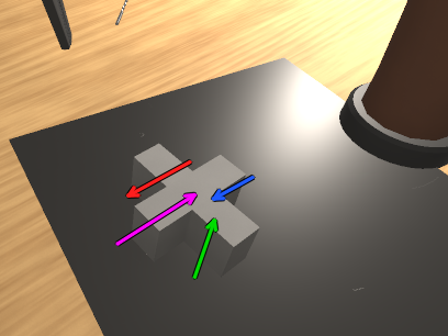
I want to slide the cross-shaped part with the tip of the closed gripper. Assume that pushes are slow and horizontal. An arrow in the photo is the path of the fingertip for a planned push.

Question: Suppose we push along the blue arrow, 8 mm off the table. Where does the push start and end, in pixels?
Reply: From [252, 177] to [213, 198]

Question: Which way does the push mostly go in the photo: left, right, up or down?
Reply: left

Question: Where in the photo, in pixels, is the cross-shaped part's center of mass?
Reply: [188, 206]

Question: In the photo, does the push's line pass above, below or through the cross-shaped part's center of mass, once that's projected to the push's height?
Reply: Through it

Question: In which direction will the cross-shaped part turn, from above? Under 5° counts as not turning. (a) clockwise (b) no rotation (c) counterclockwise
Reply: b
